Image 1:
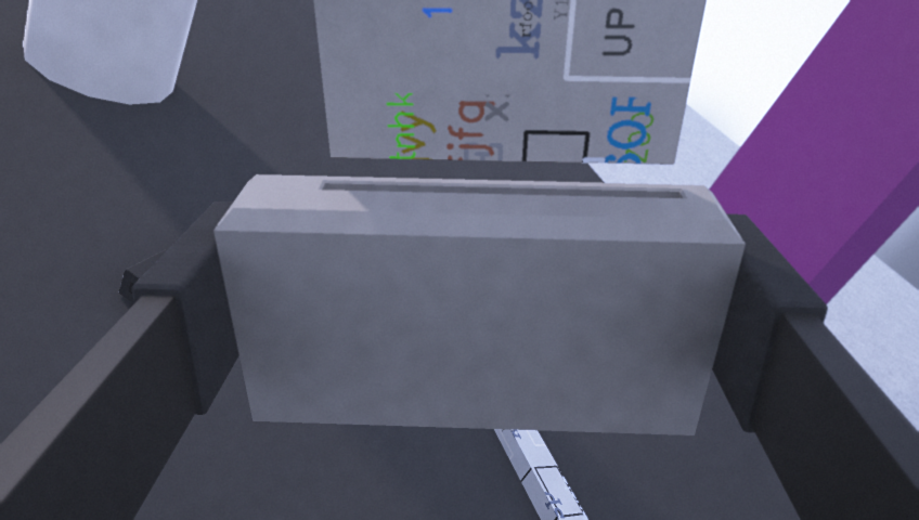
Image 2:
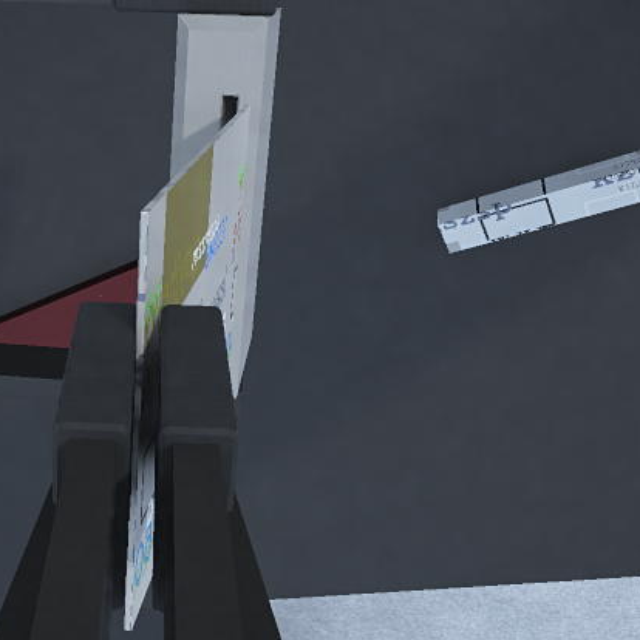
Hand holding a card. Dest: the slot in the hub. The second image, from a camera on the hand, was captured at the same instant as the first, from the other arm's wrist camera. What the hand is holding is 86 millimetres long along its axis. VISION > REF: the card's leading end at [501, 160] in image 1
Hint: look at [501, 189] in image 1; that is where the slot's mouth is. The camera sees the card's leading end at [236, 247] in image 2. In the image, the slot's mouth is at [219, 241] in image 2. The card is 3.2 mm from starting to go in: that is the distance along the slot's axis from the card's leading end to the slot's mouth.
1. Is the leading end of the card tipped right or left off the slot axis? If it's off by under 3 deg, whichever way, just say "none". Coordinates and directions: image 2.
none
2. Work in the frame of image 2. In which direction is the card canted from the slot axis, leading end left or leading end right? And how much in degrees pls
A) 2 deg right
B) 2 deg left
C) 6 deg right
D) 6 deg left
A
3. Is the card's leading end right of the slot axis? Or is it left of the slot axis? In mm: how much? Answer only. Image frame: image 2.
right, 3.5 mm
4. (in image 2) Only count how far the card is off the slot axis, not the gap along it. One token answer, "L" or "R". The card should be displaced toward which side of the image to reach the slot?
L
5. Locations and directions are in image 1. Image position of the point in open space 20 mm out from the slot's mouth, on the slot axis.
[507, 59]
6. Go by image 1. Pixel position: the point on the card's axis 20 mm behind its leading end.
[507, 31]
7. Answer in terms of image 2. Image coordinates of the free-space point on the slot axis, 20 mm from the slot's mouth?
[206, 270]
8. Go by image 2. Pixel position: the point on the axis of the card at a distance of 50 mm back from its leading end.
[190, 335]
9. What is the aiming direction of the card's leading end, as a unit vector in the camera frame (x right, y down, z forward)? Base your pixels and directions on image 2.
[0.26, -0.38, 0.89]
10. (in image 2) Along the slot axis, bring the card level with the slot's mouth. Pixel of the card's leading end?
[238, 242]
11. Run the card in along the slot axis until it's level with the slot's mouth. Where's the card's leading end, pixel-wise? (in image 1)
[500, 179]
